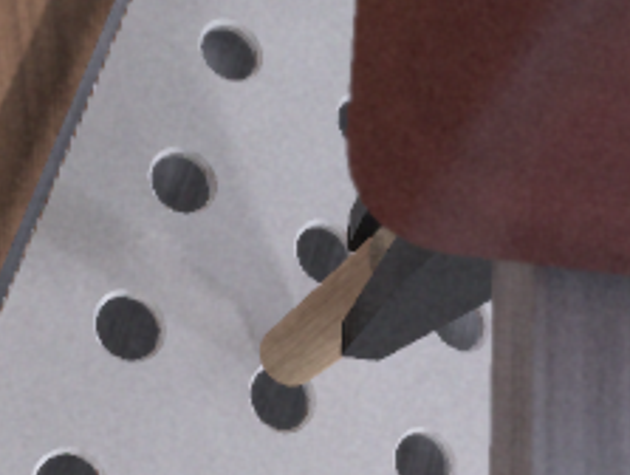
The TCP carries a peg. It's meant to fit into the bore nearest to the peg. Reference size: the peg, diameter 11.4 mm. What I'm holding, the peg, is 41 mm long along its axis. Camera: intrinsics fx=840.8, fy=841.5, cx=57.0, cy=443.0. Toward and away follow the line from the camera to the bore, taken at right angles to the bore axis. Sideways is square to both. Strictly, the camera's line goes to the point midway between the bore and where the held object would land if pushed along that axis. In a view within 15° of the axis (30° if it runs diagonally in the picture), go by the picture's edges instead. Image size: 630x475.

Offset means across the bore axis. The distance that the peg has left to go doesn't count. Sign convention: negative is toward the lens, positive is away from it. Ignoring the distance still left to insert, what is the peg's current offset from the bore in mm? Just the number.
4.8

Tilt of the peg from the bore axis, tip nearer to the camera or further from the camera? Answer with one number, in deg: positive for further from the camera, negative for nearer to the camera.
7

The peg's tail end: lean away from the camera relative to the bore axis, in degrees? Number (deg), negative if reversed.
-7

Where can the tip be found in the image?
(290, 354)

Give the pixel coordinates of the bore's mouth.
(282, 396)

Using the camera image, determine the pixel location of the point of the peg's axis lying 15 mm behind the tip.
(325, 326)

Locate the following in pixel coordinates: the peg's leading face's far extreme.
(316, 341)

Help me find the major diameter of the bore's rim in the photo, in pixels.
67

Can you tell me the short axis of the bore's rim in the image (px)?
57

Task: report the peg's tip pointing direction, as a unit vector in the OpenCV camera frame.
[-0.11, 0.20, 0.97]

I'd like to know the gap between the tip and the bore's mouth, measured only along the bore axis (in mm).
1.0

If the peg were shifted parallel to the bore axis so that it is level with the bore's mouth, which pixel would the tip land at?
(287, 356)

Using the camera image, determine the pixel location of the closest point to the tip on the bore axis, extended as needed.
(285, 395)

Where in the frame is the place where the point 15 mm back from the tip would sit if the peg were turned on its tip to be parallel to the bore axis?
(337, 328)
